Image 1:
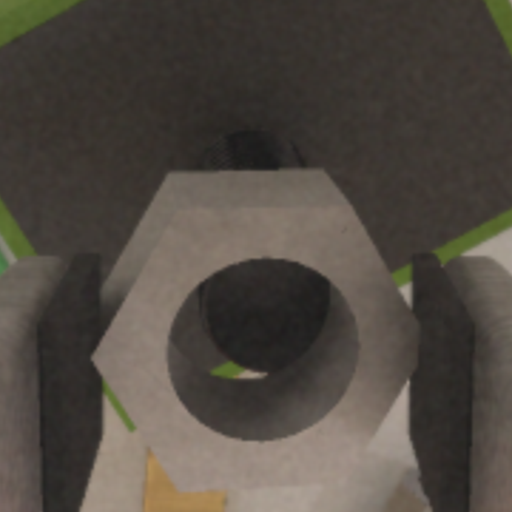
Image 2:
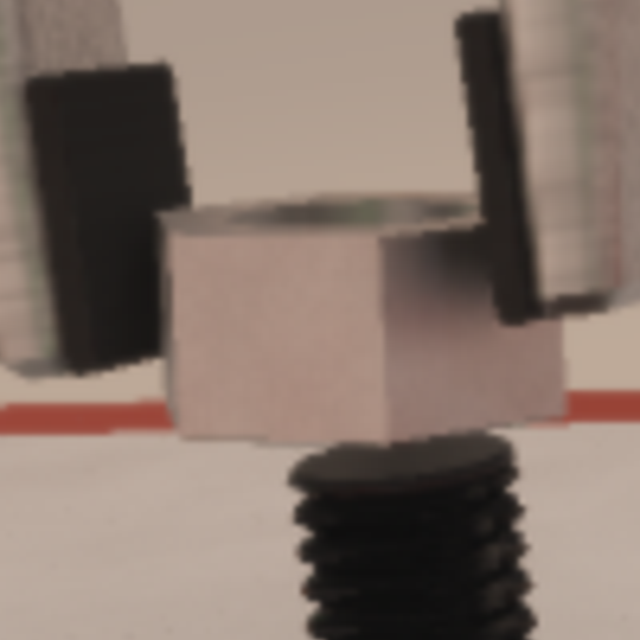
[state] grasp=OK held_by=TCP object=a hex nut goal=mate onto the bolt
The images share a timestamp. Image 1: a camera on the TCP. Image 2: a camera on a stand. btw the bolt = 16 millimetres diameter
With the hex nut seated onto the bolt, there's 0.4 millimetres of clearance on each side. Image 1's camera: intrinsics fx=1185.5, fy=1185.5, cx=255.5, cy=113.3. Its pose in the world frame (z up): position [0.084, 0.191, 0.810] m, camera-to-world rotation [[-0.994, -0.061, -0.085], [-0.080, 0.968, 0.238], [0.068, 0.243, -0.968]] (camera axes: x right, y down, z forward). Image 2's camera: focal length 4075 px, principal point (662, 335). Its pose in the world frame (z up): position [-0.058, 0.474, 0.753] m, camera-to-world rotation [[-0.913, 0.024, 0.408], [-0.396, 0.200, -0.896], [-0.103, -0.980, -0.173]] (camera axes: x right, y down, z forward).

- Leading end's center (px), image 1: (245, 297)
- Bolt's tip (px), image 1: (278, 307)
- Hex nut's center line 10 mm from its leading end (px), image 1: (258, 335)
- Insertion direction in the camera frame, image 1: [-0.07, -0.24, 0.97]
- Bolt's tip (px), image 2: (401, 455)
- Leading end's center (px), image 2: (362, 413)
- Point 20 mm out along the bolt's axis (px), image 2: (366, 160)
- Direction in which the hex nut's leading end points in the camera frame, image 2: [0.03, 0.99, 0.14]
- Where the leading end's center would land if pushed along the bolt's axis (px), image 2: (366, 449)
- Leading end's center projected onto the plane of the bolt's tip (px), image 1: (244, 287)
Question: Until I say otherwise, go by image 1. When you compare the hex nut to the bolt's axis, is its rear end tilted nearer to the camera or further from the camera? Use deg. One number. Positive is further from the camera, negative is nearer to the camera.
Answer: -3
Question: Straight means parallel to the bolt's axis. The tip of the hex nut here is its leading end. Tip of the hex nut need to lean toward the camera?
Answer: Yes
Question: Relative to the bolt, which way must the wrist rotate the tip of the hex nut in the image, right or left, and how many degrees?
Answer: Right, 4 degrees
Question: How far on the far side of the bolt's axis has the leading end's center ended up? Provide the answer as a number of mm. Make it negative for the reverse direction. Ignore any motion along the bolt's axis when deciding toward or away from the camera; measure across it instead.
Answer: -2.7
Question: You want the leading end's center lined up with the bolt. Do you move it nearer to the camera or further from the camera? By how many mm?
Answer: Further, 2.7 mm
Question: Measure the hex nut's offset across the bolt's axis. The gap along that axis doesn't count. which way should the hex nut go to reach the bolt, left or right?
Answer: right
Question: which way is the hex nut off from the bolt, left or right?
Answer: left
